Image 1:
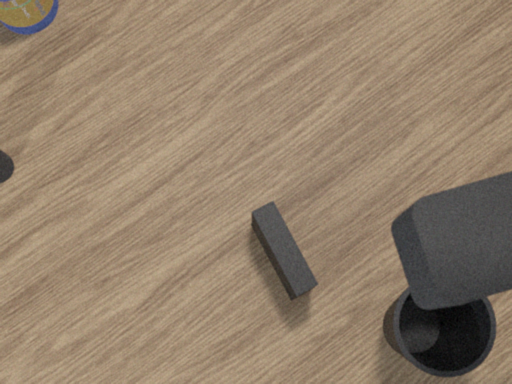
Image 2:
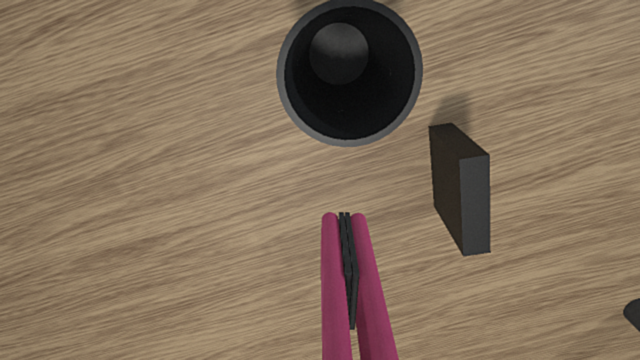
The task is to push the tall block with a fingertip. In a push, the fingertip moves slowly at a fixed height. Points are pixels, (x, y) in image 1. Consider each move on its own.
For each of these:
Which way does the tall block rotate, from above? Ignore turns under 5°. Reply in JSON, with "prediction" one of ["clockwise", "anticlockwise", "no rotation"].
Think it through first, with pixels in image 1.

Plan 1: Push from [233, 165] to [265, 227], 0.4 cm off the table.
Center of mass: [282, 253]
The line of the push goes through the center of mass.
That leaves almost no lever to turn it.
Answer: {"prediction": "no rotation"}

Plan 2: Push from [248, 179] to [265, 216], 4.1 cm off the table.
Center of mass: [282, 253]
The line of the push goes through the center of mass.
That leaves almost no lever to turn it.
Answer: {"prediction": "no rotation"}
